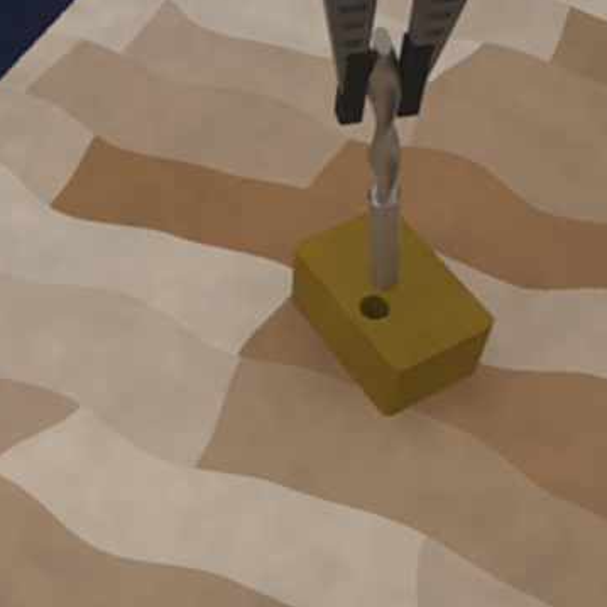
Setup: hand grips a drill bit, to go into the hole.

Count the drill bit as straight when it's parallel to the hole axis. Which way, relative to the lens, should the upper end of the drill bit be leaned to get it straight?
Away from the lens
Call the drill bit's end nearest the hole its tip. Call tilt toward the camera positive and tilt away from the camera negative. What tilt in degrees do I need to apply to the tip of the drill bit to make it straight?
+7°
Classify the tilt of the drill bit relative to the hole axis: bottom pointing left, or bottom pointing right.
right
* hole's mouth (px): (374, 307)
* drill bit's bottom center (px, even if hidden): (385, 281)
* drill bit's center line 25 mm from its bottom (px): (384, 243)
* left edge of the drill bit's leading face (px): (373, 280)
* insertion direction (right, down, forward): [-0.03, 0.47, 0.88]
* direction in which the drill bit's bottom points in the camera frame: [0.12, 0.40, 0.91]
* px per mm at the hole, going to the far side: 1.7
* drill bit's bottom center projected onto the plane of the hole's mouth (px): (380, 306)
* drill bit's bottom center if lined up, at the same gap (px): (379, 282)
